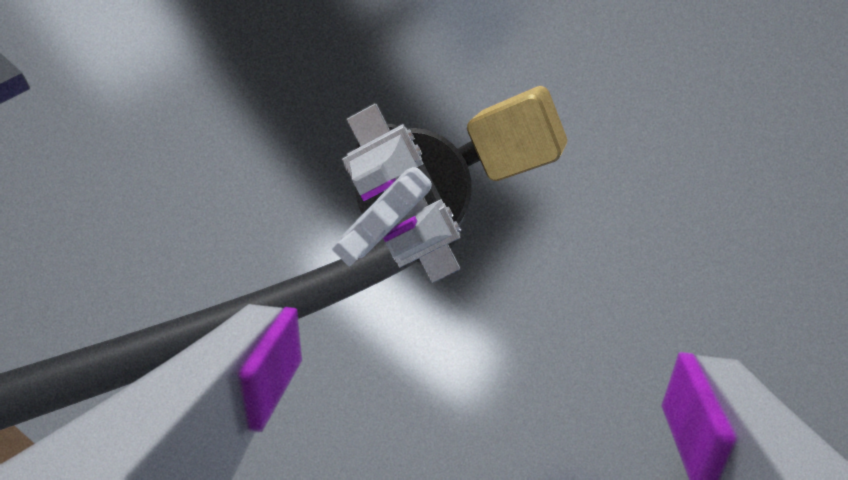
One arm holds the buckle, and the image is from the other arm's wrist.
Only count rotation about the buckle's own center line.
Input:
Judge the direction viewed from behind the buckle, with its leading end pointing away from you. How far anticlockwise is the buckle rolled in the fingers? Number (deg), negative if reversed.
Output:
-18
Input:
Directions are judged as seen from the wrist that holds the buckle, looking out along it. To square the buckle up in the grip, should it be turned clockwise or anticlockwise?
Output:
Anticlockwise
